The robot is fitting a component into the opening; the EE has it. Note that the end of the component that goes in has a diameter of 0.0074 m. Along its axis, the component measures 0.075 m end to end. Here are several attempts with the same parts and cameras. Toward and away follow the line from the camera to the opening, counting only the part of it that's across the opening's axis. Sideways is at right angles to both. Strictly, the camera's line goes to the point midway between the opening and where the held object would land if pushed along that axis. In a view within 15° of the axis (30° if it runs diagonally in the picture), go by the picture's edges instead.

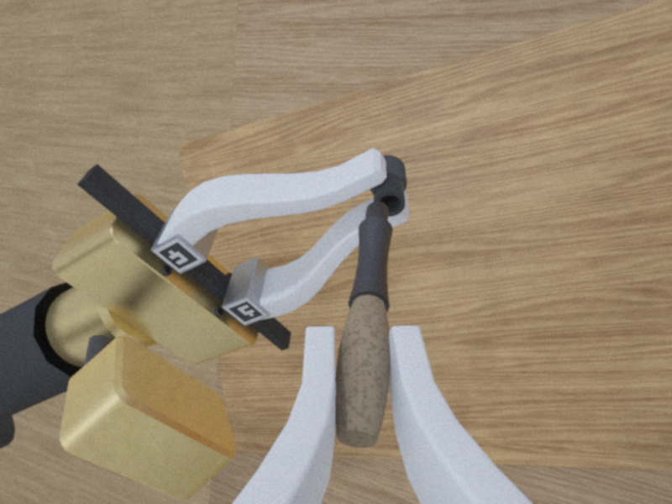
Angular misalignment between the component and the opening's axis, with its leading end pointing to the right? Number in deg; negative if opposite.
+4.4
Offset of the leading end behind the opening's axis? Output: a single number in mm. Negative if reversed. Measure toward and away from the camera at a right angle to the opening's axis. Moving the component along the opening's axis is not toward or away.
-11.9
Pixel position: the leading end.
x=377, y=209
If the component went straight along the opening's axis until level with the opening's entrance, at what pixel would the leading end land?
x=376, y=178
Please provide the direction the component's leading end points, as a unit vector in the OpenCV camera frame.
[0.12, -0.68, 0.72]

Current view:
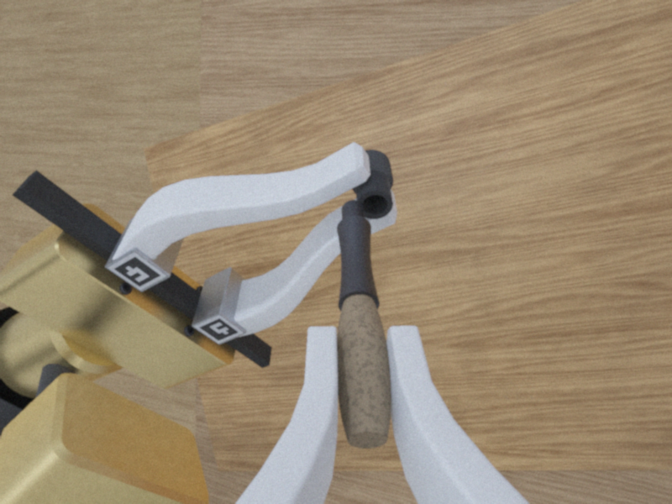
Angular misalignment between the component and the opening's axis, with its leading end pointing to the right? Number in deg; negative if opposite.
0.0
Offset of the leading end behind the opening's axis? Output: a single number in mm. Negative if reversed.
-1.1
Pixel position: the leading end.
x=352, y=207
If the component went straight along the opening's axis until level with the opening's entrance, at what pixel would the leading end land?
x=352, y=204
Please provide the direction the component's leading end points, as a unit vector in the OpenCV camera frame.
[-0.01, -0.69, 0.72]

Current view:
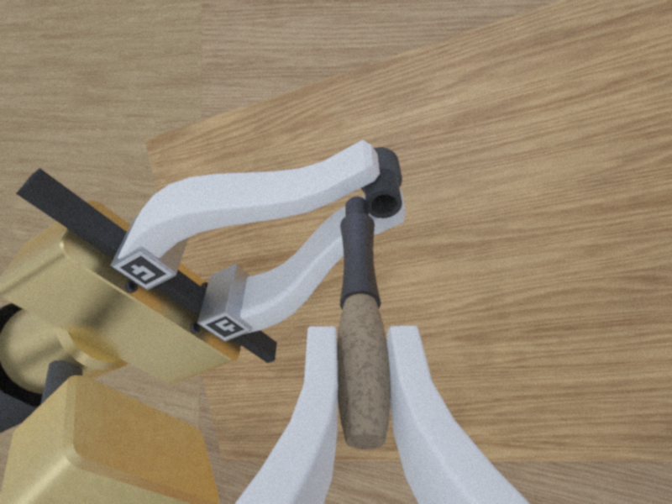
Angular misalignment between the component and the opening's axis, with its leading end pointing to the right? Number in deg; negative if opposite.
+1.2
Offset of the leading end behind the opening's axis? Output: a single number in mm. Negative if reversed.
-1.8
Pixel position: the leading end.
x=356, y=204
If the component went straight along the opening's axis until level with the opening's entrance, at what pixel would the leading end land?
x=356, y=203
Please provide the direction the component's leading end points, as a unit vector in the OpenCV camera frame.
[0.01, -0.71, 0.70]

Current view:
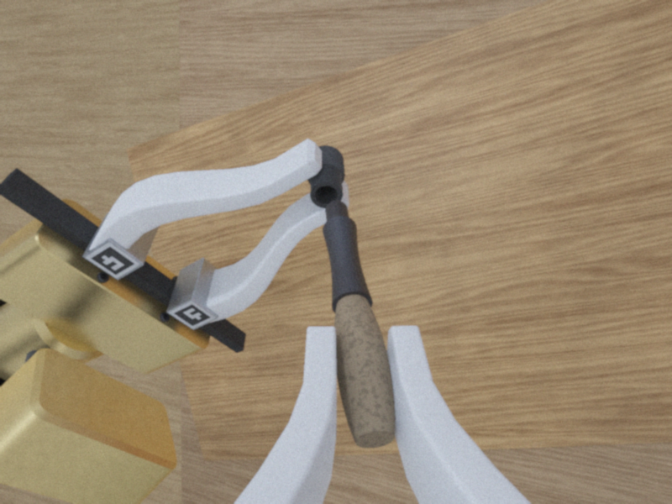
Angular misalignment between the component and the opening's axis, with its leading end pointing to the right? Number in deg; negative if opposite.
-4.0
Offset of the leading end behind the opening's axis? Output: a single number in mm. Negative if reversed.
-6.8
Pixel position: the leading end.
x=336, y=208
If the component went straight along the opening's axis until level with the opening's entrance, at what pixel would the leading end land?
x=334, y=179
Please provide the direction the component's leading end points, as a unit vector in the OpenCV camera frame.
[-0.10, -0.69, 0.72]

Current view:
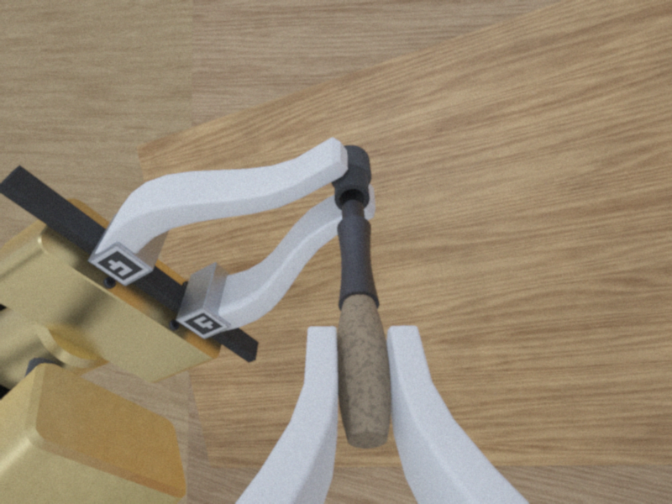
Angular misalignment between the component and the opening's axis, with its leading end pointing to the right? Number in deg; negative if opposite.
0.0
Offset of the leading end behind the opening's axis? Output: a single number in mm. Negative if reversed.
0.0
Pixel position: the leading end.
x=352, y=207
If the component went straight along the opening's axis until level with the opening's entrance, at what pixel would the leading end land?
x=352, y=199
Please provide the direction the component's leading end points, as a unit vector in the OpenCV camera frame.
[-0.01, -0.69, 0.72]

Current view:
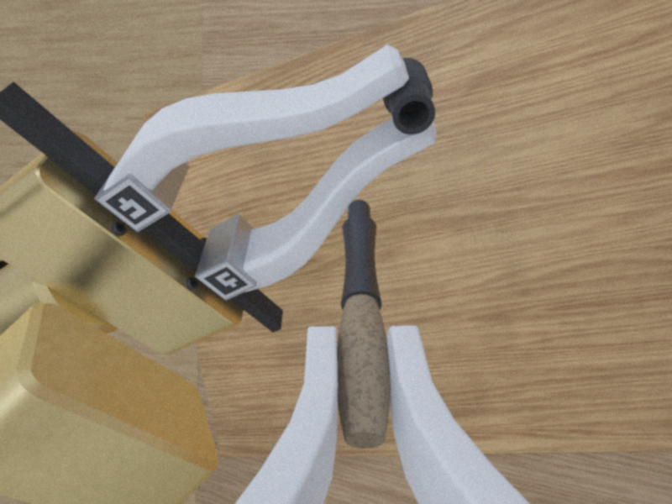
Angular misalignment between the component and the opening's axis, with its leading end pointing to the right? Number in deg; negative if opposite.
+1.9
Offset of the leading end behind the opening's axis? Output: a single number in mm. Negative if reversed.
+27.7
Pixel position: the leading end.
x=358, y=207
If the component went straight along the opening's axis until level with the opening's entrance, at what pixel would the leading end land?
x=358, y=205
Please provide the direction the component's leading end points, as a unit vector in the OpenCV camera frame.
[0.02, -0.69, 0.72]

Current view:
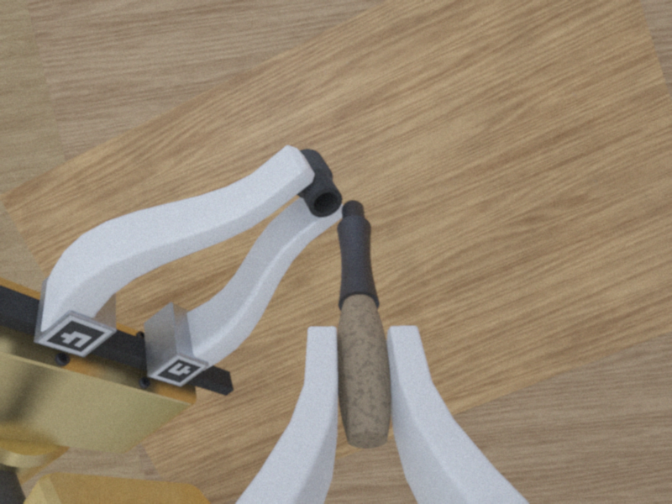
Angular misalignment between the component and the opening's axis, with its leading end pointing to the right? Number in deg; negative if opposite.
+18.0
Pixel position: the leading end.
x=352, y=207
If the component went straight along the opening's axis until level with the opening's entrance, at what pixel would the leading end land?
x=346, y=198
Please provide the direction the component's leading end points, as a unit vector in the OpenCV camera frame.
[-0.01, -0.69, 0.72]

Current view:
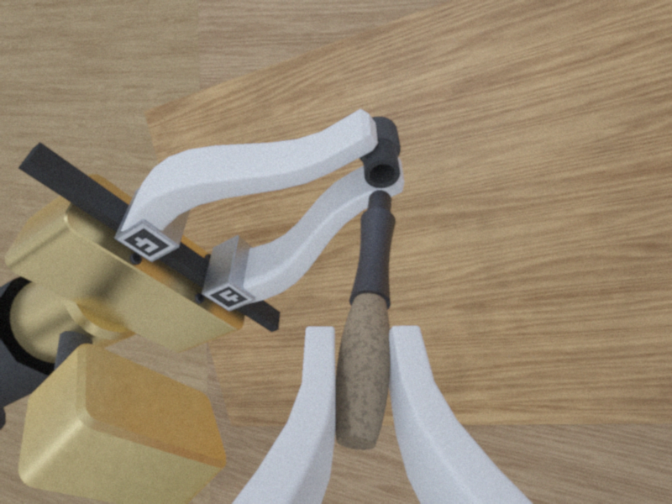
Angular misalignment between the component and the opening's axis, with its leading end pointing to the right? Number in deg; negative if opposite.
+8.1
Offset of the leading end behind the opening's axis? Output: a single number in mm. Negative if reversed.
+2.1
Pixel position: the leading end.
x=380, y=197
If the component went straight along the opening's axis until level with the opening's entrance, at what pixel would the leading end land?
x=378, y=180
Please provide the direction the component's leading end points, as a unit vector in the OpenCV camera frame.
[0.13, -0.75, 0.65]
